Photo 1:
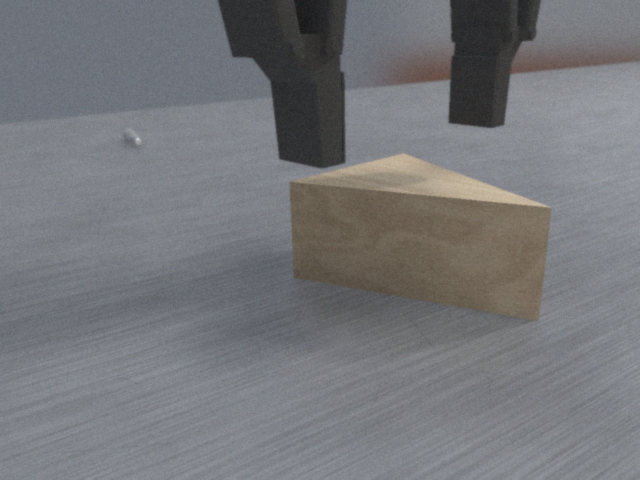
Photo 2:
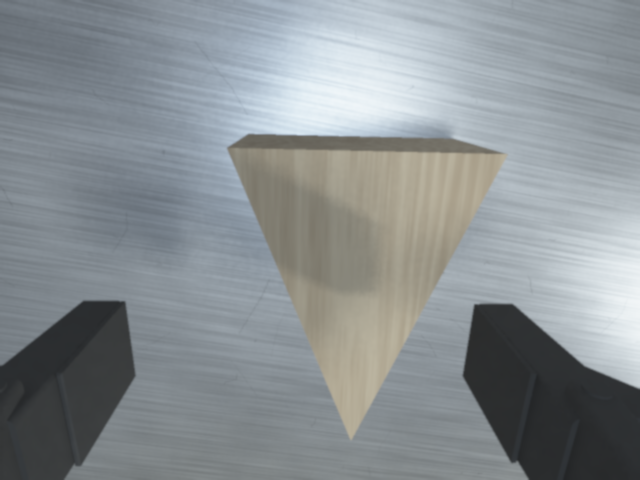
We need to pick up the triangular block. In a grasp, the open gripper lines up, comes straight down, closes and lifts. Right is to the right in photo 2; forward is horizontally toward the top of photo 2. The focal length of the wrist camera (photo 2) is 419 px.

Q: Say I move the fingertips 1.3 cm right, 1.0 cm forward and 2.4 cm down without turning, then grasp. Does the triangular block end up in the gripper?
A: Yes.

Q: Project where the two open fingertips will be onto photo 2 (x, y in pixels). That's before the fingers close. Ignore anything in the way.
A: (204, 266) and (486, 269)

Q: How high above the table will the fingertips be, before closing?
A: 4.0 cm

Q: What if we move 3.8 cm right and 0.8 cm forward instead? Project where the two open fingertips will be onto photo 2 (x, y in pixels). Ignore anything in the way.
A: (284, 309) and (620, 311)

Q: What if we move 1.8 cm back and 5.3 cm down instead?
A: (192, 305) and (412, 306)

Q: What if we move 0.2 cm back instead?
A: (132, 347) and (466, 349)

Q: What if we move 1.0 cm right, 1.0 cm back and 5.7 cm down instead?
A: (219, 280) and (436, 282)

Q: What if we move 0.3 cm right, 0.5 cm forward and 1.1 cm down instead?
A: (155, 300) and (465, 302)

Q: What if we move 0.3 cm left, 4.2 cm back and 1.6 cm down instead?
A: (160, 428) and (424, 427)
